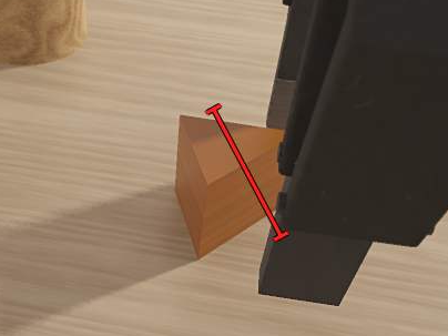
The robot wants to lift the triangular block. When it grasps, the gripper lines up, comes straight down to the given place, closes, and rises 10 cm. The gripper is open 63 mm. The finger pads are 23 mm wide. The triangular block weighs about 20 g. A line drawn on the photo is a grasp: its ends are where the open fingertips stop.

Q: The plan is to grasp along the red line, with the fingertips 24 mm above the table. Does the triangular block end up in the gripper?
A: Yes
